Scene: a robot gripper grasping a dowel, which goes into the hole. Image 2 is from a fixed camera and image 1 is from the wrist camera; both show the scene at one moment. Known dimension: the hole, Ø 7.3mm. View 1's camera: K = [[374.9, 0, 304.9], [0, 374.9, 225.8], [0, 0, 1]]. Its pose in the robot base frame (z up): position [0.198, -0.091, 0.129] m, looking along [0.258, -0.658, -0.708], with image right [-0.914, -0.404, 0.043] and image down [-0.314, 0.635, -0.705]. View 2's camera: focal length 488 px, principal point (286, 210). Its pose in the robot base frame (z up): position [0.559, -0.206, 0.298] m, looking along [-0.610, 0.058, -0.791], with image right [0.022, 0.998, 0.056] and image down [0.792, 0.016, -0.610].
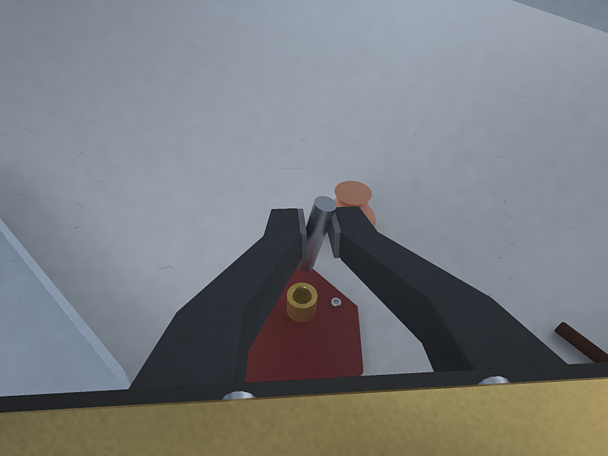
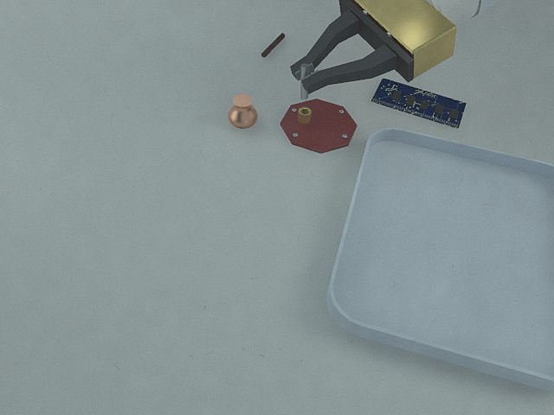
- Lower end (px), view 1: (304, 264)
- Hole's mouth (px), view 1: (302, 295)
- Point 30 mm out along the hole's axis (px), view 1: (305, 241)
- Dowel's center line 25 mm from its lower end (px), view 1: (321, 214)
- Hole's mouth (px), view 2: (304, 111)
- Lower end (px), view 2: (304, 97)
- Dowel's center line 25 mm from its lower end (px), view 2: (304, 70)
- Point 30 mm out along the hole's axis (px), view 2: (307, 83)
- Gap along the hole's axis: 0.0158 m
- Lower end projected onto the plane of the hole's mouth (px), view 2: (302, 111)
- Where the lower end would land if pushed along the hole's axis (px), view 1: (302, 290)
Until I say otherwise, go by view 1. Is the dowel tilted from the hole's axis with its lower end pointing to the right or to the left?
Left
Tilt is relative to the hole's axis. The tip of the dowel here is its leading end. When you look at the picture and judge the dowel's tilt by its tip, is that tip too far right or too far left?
The tip is too far left.
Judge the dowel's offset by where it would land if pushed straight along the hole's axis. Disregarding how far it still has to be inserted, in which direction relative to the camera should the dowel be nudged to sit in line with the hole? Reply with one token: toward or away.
toward
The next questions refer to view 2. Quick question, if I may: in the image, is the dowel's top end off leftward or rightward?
It is off 5° leftward.
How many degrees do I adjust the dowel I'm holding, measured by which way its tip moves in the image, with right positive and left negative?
-5°
